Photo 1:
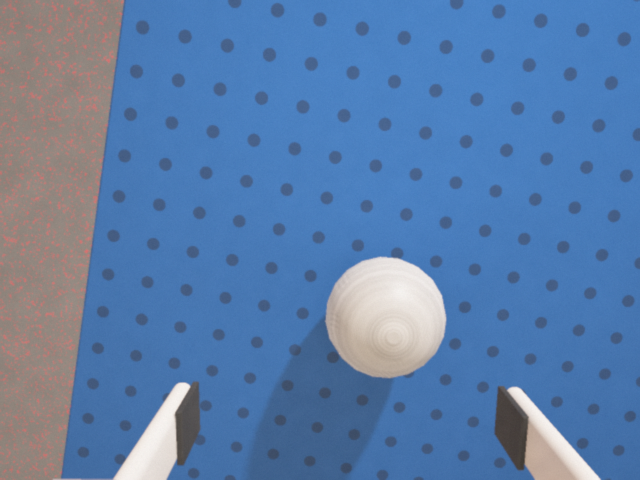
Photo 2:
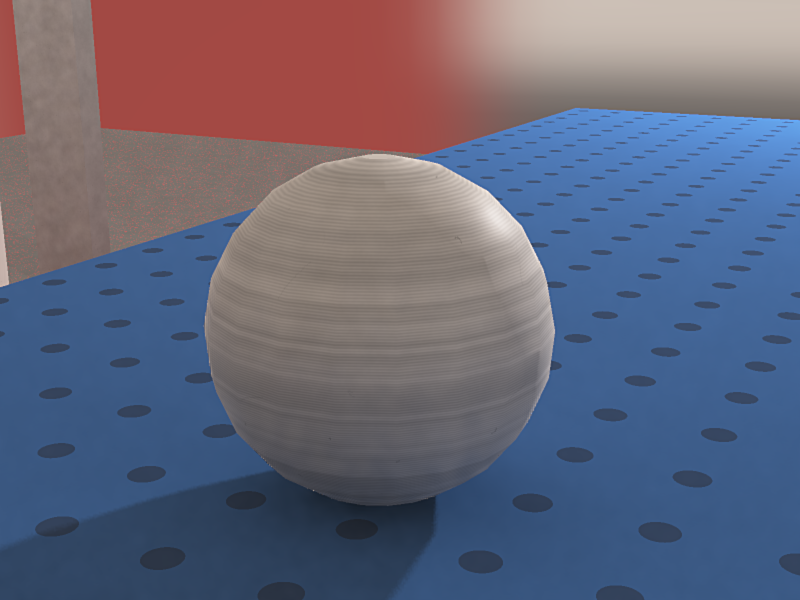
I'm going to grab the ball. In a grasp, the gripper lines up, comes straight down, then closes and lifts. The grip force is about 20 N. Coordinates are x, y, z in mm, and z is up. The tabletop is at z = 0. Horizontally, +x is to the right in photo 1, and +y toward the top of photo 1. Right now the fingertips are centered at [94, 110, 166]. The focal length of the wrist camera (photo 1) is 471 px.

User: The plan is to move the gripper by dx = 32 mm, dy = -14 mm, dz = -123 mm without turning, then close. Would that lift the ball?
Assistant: Yes

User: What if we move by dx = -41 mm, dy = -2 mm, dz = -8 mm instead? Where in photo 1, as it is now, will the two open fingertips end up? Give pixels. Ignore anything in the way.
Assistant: [93, 398] and [375, 402]

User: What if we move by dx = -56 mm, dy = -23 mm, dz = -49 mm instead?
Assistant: [107, 397] and [332, 400]

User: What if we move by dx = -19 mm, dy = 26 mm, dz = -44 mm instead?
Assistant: [179, 298] and [418, 301]

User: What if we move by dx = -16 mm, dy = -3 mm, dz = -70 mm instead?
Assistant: [203, 340] and [412, 342]
